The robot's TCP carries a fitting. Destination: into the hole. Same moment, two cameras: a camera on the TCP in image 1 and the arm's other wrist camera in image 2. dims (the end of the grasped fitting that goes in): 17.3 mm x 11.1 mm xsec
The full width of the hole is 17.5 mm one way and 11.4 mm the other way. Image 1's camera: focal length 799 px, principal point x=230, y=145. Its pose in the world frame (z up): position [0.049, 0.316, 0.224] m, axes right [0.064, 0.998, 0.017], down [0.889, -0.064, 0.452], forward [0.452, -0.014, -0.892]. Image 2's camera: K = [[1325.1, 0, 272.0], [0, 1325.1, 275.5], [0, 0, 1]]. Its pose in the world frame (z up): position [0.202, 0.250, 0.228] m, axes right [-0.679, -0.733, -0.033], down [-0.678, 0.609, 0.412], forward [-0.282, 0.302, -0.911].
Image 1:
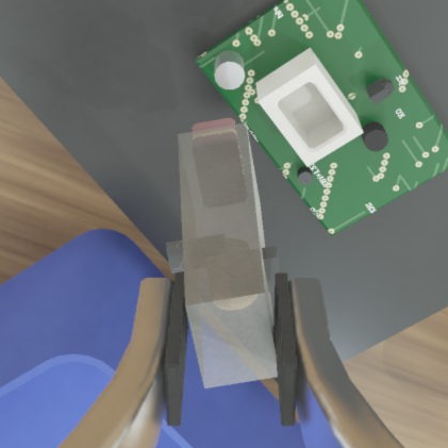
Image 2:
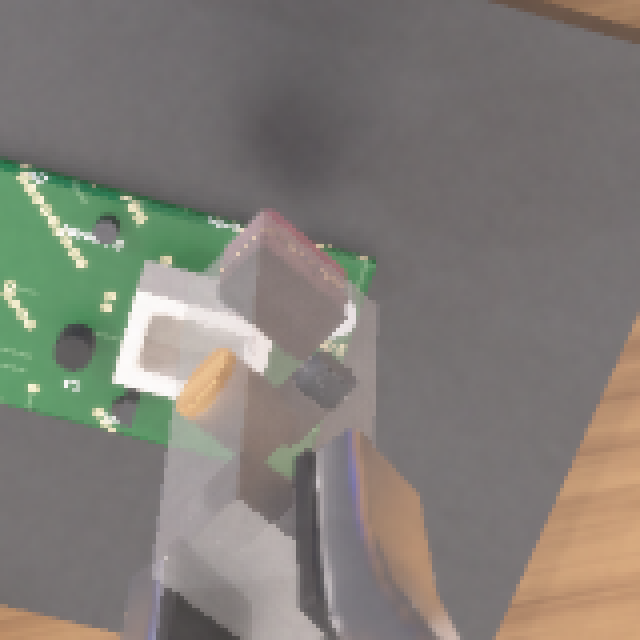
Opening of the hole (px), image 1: x=311, y=117
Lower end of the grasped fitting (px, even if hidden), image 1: x=218, y=149
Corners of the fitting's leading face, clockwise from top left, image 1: x=192, y=124, x=233, y=117, x=243, y=173, x=203, y=179
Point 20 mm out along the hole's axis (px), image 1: x=320, y=151
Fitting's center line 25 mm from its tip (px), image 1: x=222, y=195
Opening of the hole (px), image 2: x=194, y=355
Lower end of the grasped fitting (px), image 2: x=285, y=261
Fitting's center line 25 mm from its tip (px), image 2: x=279, y=339
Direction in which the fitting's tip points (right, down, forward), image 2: [0.04, -0.45, 0.89]
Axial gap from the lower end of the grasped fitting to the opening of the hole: 6 mm
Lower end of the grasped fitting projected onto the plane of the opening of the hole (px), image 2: x=286, y=245
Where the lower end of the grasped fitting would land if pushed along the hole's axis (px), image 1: x=218, y=138
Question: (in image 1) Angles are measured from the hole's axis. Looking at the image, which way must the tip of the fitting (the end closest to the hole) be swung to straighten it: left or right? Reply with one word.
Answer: right
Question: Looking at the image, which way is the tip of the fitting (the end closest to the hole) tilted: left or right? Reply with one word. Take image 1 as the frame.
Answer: left
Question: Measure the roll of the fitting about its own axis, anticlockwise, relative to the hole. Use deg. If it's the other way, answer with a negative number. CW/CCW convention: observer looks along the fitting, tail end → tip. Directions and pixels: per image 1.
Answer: -26
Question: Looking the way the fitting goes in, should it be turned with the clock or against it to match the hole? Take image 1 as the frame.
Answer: Against it
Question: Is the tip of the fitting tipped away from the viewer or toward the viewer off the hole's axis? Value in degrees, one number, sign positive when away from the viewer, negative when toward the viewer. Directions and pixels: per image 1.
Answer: 1
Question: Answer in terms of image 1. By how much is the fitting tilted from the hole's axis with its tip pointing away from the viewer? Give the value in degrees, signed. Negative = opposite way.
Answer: 1
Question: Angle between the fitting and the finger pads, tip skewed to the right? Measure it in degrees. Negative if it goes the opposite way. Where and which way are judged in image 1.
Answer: -3
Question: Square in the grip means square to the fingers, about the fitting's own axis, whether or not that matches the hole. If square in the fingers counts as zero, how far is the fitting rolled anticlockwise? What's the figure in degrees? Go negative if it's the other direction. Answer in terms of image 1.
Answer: 9
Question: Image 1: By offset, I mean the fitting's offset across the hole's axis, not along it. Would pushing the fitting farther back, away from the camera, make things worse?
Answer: Yes
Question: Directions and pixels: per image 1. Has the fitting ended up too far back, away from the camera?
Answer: Yes
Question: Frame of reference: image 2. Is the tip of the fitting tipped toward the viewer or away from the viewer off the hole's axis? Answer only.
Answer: Toward
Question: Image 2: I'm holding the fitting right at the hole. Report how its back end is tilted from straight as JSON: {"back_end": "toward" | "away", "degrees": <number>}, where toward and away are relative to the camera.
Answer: {"back_end": "away", "degrees": 2}
